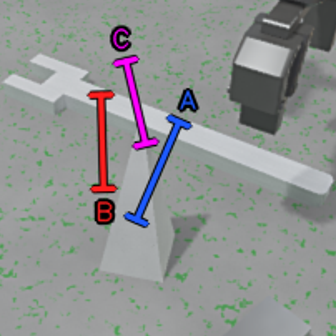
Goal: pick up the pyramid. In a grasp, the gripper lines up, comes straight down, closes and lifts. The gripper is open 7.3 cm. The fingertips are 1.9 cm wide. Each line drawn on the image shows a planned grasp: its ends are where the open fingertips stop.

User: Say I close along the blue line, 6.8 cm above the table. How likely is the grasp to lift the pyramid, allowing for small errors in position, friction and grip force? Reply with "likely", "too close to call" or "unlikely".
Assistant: likely
